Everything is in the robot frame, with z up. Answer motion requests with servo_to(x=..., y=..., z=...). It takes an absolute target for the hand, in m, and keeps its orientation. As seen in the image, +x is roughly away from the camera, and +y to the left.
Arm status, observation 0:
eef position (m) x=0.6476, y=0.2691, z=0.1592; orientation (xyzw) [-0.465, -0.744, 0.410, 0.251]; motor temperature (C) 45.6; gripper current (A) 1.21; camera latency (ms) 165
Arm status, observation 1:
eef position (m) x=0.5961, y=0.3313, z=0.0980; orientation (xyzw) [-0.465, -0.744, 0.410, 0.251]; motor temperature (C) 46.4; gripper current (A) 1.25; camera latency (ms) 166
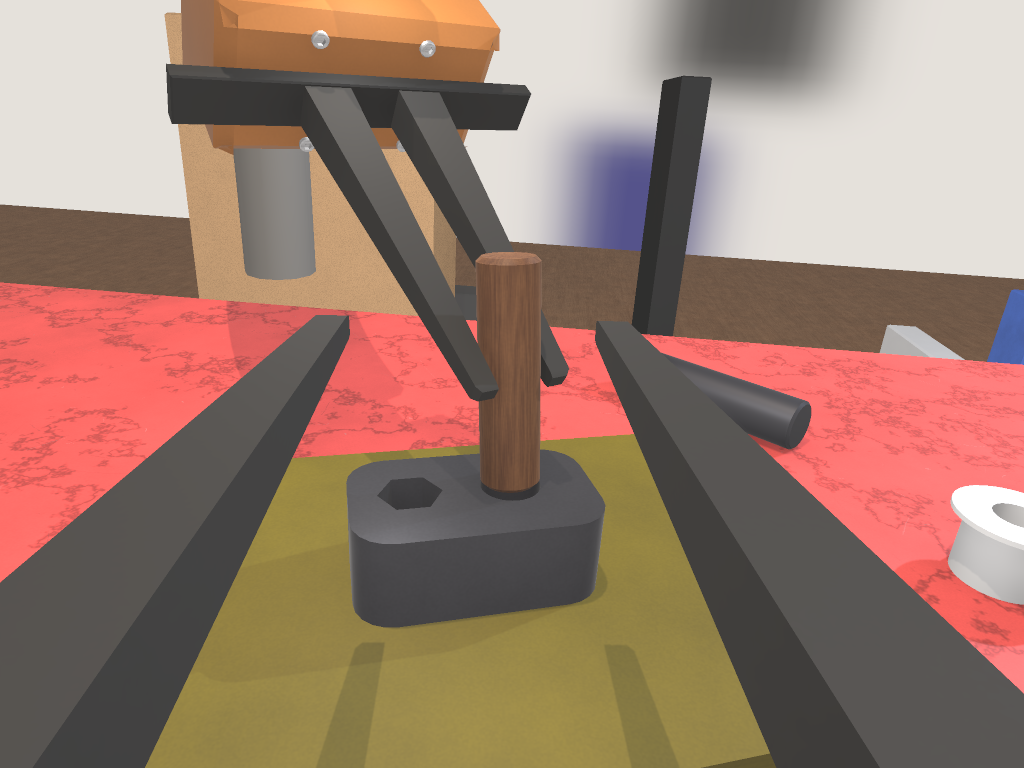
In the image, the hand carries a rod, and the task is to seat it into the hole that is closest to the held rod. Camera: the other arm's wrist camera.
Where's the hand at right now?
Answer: x=0.5961, y=0.3313, z=0.0980
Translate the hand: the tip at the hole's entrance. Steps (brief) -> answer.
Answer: Now at x=0.5961, y=0.3313, z=0.0980
Move by x=-0.0001, y=0.0000, z=-0.0008
x: 0.5961 - 0.0001 = 0.5960
y: 0.3313 + 0.0000 = 0.3313
z: 0.0980 - 0.0008 = 0.0972
=> servo_to(x=0.5960, y=0.3313, z=0.0972)
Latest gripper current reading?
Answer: 1.25 A
